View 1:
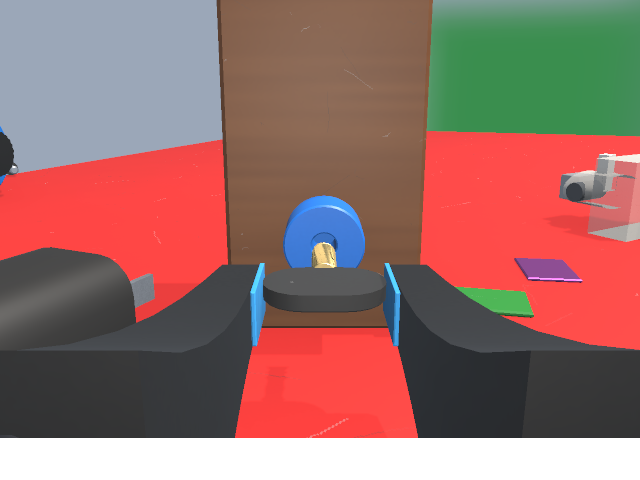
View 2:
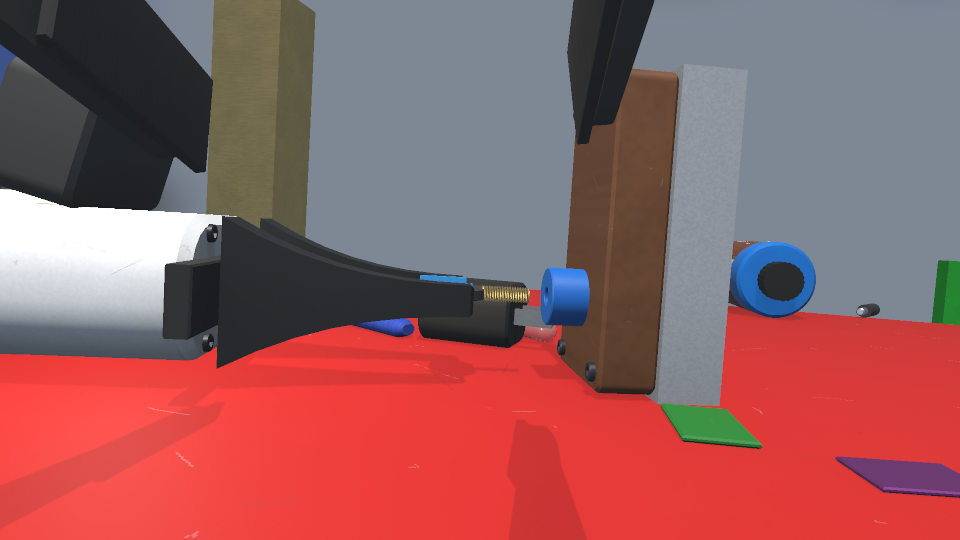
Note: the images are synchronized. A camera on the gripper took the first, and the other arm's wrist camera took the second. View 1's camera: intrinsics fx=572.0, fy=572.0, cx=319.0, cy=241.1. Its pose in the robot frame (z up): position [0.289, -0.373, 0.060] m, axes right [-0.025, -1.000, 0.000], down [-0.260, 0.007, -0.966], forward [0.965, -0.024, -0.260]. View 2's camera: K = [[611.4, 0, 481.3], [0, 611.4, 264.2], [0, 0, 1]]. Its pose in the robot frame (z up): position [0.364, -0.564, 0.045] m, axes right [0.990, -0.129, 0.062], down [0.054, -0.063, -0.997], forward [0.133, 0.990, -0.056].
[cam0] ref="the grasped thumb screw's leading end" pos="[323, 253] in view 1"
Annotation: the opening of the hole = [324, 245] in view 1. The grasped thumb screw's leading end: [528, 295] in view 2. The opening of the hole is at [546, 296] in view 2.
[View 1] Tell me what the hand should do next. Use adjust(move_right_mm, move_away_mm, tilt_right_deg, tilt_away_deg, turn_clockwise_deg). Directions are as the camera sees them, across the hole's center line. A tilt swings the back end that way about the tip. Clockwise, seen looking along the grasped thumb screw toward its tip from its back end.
adjust(0.1, -0.1, 0, 0, 0)
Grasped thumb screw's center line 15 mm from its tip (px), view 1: [324, 276]
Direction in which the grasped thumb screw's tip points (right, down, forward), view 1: [0.00, -0.26, 0.97]
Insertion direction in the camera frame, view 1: [0.00, -0.26, 0.97]
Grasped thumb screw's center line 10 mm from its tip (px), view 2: [496, 293]
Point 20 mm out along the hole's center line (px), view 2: [482, 292]
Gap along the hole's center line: 5.6 mm
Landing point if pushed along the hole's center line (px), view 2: [546, 296]
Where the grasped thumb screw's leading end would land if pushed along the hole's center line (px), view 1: [323, 246]
